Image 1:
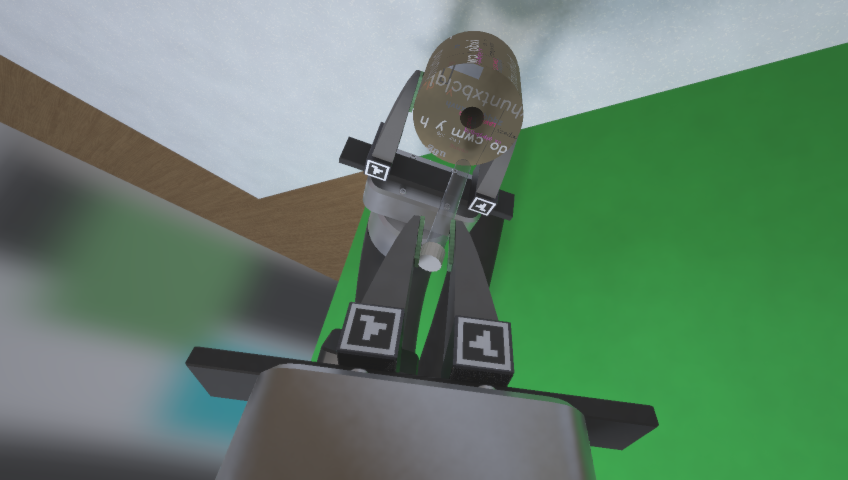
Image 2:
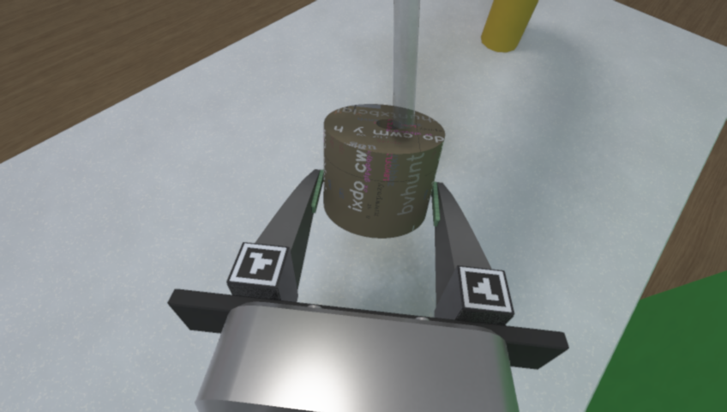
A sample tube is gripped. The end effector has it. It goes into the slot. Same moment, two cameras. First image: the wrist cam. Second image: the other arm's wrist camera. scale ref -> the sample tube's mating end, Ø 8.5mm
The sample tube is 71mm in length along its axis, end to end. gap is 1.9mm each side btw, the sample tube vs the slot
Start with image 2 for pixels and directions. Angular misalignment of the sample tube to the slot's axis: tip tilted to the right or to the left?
right

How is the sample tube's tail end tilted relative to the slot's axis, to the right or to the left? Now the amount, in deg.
left, 7°

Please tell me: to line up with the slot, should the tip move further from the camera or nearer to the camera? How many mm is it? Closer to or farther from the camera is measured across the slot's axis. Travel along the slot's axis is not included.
further, 22 mm

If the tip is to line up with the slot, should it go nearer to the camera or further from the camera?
further

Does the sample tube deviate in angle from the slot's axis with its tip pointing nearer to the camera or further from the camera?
further
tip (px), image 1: (463, 165)
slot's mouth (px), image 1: (472, 118)
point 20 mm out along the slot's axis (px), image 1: (469, 138)
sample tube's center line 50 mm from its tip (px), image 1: (441, 228)
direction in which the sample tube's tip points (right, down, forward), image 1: [0.27, -0.70, 0.66]
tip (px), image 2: (403, 124)
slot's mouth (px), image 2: (389, 124)
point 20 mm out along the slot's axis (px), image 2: (394, 80)
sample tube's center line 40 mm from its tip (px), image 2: (406, 9)
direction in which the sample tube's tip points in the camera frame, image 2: [0.05, 0.77, 0.63]
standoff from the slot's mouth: 9 mm
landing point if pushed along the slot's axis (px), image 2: (400, 146)
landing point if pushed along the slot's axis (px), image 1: (464, 155)

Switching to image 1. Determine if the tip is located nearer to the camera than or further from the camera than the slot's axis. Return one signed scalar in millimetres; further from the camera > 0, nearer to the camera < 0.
+23

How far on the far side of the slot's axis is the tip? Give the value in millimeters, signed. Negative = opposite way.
+23
